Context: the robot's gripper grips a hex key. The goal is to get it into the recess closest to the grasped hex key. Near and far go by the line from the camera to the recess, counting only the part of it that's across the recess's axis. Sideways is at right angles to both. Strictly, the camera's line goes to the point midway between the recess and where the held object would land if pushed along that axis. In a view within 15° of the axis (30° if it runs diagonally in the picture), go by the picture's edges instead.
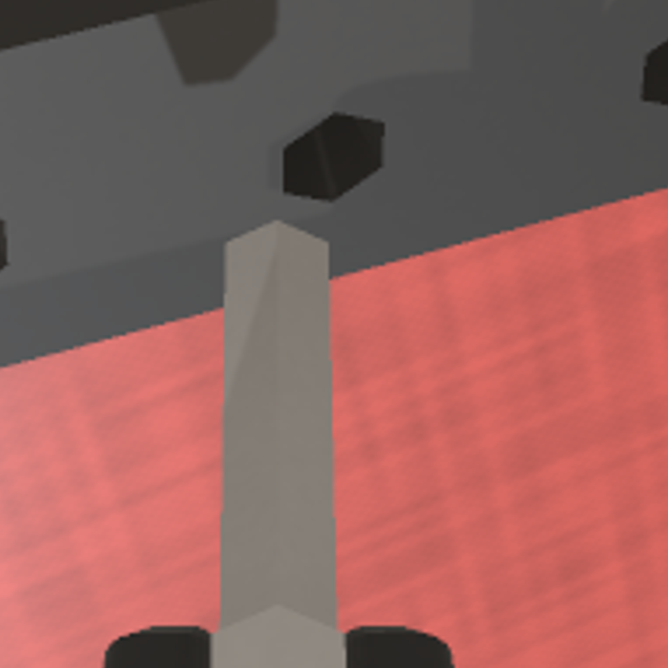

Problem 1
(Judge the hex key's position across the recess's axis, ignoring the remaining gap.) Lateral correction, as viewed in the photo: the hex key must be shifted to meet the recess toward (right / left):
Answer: Right

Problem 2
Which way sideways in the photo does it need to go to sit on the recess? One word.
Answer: right

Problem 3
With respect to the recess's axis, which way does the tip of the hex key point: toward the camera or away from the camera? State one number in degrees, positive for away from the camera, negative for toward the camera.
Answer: +12

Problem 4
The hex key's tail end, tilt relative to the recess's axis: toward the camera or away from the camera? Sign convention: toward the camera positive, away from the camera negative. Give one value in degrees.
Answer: +12

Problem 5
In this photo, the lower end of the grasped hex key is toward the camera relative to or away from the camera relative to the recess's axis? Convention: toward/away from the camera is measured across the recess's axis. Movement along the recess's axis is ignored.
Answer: toward

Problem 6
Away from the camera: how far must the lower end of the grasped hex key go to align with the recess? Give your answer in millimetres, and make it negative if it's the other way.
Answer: +4

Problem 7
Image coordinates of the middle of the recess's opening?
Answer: (333, 157)

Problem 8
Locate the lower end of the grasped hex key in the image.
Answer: (277, 260)

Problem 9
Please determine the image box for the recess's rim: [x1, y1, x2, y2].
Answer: [283, 113, 384, 201]

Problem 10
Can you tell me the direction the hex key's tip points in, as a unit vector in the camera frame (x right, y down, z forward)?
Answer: [0.01, -0.62, 0.79]

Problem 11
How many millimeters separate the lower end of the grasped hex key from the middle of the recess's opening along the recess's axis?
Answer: 8 mm

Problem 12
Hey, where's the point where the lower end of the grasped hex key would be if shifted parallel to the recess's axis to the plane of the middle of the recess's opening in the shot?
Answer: (223, 161)

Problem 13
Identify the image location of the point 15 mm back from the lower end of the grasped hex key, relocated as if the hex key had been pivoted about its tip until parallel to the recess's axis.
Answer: (389, 468)
